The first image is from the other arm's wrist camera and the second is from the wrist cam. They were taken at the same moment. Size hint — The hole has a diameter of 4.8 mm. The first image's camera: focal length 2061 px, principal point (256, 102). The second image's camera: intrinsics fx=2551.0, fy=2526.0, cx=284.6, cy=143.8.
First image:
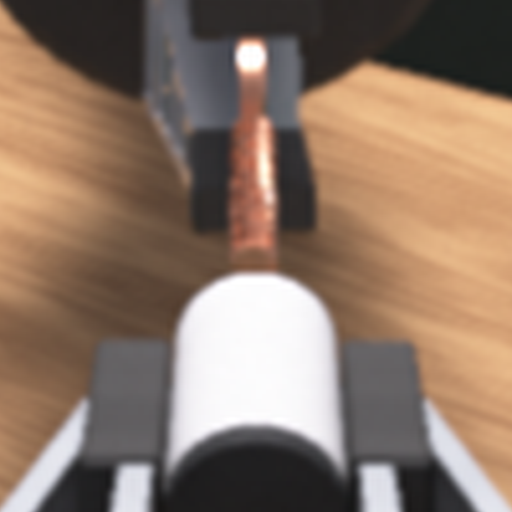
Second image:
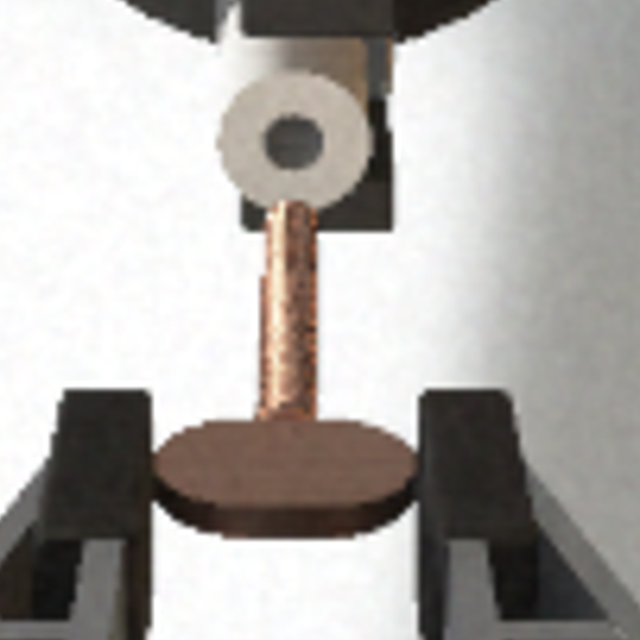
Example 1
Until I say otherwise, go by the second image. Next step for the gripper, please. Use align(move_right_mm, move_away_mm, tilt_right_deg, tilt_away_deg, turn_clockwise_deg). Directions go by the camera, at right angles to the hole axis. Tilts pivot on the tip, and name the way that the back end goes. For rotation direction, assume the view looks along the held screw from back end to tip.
align(0.2, 0.2, 1, 0, 0)
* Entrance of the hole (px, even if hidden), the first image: (256, 348)
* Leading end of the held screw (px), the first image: (253, 265)
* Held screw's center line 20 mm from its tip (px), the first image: (253, 177)
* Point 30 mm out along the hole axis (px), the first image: (256, 203)
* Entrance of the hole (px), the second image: (293, 142)
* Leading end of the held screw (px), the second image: (291, 222)
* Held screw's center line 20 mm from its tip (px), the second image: (288, 346)
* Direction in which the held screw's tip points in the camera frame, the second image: [0.01, -0.38, 0.93]
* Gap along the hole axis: 15.6 mm
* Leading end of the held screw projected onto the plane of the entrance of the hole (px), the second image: (291, 140)
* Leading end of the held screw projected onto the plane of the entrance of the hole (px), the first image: (253, 346)
